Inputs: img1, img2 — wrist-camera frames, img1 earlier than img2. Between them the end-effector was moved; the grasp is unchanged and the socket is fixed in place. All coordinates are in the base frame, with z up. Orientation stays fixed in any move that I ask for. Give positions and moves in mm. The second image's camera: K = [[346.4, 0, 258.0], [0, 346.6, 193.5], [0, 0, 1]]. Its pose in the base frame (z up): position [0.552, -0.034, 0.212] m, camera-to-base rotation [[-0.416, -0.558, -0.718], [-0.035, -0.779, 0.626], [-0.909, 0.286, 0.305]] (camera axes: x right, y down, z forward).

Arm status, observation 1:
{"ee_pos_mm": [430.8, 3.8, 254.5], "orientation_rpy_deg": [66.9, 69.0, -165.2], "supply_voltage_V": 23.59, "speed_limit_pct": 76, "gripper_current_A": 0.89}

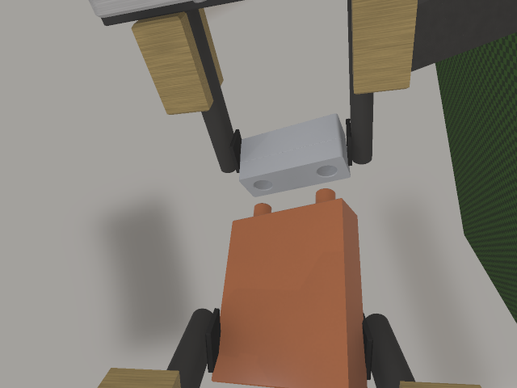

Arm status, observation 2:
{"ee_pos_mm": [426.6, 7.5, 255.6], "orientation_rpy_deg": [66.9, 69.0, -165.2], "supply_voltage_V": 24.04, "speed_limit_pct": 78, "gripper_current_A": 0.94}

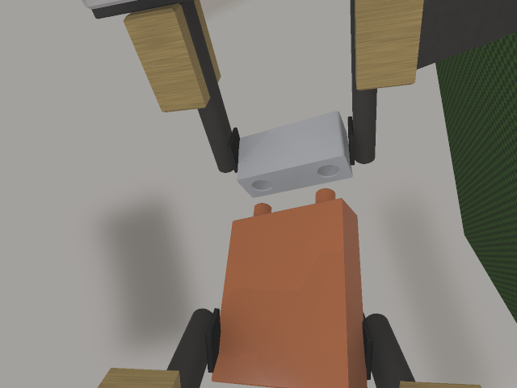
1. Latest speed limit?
78%

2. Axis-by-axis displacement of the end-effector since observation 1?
[-4.2, 3.7, 1.1]
